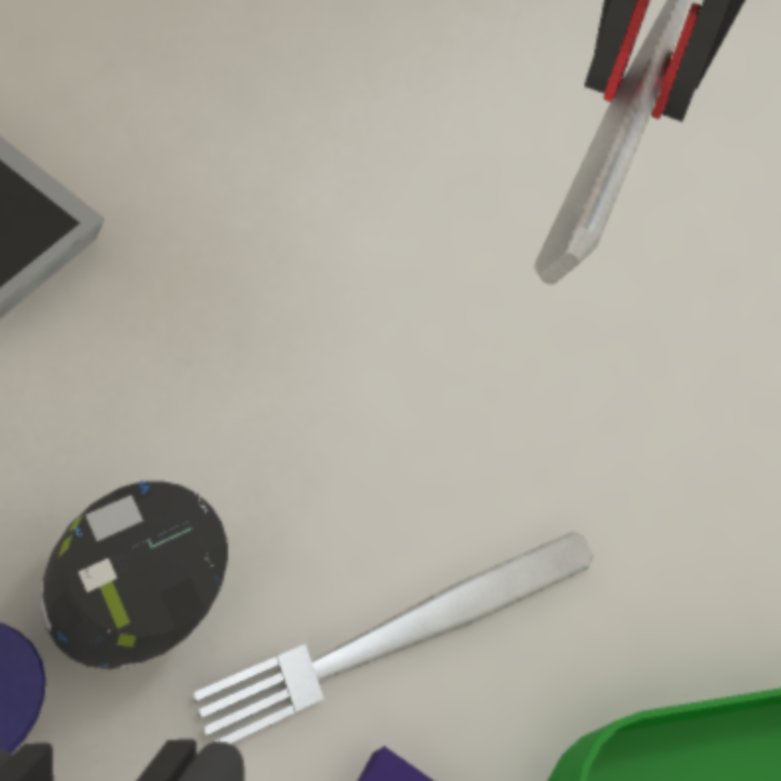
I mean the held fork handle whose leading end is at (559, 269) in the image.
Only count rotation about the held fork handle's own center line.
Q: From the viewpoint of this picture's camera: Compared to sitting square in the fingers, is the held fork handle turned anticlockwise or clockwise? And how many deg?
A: 24° clockwise
